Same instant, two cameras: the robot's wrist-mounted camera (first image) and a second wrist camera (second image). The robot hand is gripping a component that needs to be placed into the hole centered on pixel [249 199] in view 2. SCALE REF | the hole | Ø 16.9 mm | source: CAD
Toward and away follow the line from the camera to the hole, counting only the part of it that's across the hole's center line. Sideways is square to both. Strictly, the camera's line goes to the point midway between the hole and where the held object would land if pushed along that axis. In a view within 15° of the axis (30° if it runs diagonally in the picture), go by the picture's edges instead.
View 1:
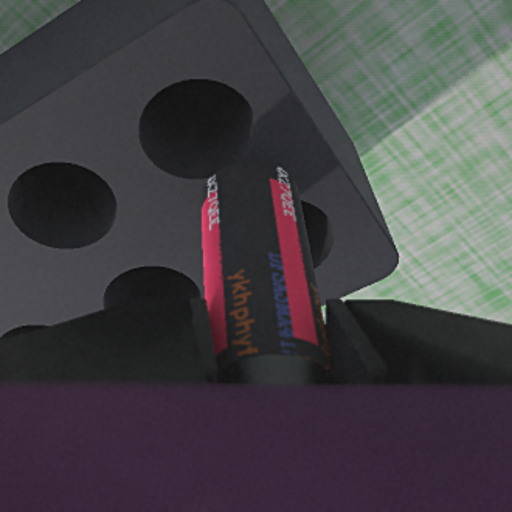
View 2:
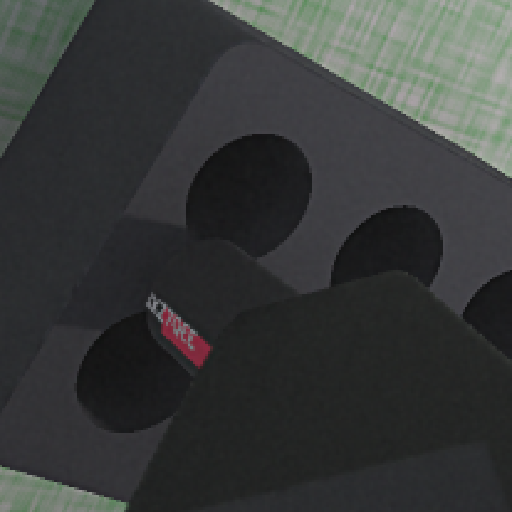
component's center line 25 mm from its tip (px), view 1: (266, 340)
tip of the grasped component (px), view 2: (198, 294)
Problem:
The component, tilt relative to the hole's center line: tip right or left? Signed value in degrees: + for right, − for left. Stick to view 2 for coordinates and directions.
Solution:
-7
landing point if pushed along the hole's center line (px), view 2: (188, 283)
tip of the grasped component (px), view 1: (249, 196)
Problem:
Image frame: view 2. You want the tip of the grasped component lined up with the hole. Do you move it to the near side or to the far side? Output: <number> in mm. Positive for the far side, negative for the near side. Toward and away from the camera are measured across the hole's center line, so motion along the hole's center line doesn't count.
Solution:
-3
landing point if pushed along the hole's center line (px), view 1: (247, 185)
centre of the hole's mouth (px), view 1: (280, 241)
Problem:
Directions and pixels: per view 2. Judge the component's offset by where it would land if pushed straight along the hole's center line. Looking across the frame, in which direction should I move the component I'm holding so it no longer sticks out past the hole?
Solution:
To the right.
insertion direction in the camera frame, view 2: [-0.36, -0.30, 0.88]
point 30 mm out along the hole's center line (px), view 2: (401, 341)
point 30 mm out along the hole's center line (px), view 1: (313, 399)
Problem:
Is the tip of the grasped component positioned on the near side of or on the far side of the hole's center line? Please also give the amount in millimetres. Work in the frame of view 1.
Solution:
near side, 12 mm
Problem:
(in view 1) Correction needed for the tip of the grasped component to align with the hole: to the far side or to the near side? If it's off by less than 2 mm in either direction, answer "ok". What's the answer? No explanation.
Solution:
far side
